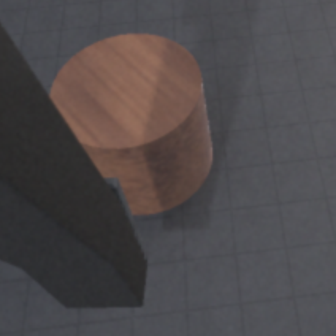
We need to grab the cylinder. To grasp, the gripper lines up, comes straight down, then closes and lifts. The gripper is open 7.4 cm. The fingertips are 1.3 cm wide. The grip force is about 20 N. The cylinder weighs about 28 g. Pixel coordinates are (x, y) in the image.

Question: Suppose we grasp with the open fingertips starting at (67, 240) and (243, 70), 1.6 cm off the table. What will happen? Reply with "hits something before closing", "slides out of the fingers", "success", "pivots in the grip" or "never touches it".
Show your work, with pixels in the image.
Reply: Way in: clear.
The fingers overlap it by 1.9 cm from their tips.
Width at the pads: 3.9 cm
Once gripped, the pads press on it about 15° from head-on.
Weight: about 28 g
Center of mass: (138, 124), 1.1 cm horizontally from the middle of where it's gripped
The pads can hold that.
Answer: success
